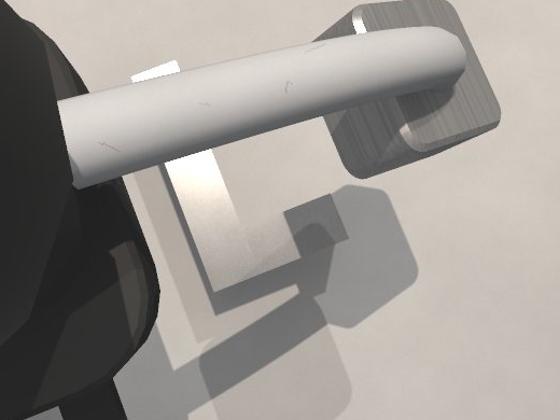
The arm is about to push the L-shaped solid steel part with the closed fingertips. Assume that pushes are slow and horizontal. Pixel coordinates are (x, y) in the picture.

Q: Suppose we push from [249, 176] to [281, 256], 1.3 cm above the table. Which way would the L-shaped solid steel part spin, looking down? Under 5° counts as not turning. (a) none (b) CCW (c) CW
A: c
